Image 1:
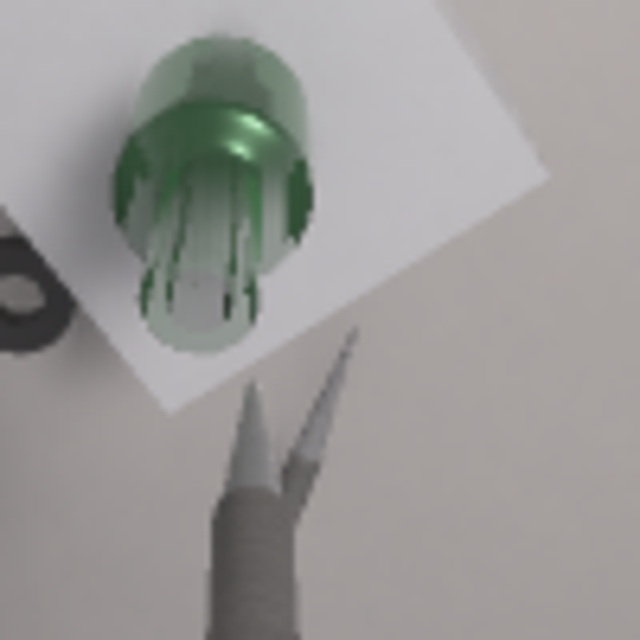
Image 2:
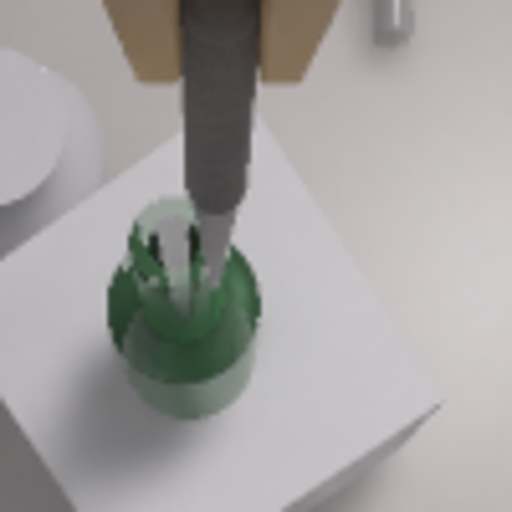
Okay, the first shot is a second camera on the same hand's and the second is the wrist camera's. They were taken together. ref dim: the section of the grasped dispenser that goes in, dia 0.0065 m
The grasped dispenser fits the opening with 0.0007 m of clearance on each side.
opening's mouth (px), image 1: (198, 302)
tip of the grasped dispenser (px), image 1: (252, 387)
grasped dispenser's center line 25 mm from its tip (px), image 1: (252, 487)
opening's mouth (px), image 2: (174, 243)
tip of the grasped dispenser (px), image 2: (213, 284)
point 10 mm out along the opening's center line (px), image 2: (171, 220)
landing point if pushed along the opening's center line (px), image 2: (214, 296)
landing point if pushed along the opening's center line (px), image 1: (253, 363)
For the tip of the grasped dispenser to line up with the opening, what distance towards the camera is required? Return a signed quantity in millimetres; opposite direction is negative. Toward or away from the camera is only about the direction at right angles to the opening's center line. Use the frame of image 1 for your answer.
7.4
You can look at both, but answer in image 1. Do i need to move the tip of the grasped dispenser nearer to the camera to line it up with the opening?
yes
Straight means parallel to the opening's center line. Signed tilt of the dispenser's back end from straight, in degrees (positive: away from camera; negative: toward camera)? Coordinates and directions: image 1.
-5°
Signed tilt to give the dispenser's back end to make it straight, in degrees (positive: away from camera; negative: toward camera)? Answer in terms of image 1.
+5°
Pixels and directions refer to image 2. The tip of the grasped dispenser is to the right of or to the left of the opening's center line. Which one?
right
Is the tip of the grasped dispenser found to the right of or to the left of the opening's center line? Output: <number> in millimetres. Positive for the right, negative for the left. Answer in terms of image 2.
5.3
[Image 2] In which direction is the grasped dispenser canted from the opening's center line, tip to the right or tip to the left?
left
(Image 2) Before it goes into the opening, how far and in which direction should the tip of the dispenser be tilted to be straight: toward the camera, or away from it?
5° away from the camera
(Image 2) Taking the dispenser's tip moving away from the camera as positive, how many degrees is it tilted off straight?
-5°
